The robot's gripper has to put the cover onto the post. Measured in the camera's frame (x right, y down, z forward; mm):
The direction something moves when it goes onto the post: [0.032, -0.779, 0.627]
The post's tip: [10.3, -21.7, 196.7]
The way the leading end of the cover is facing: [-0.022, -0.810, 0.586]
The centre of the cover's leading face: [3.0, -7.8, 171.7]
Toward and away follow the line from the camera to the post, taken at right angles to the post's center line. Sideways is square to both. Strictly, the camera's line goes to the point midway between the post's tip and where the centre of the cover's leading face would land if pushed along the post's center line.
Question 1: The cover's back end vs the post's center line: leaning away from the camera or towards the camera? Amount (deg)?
3.0° away
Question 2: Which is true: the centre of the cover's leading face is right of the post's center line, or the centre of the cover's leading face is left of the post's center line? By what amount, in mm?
6 mm left
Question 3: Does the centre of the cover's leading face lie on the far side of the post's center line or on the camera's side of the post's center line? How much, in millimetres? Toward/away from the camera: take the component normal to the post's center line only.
11 mm to the camera's side
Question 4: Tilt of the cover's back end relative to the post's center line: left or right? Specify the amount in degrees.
3.1° right
